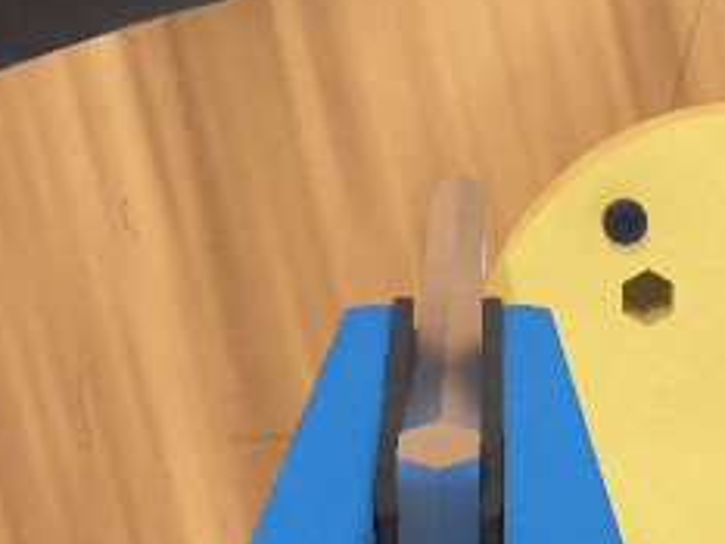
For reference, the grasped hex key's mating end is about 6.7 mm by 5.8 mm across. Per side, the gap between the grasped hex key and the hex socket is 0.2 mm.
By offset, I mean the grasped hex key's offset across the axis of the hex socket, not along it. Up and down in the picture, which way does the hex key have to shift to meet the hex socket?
Down

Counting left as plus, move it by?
-22 mm

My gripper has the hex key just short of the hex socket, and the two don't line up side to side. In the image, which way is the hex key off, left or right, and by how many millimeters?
Left, 22 mm

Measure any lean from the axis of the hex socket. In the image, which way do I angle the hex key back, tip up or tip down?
Tip down
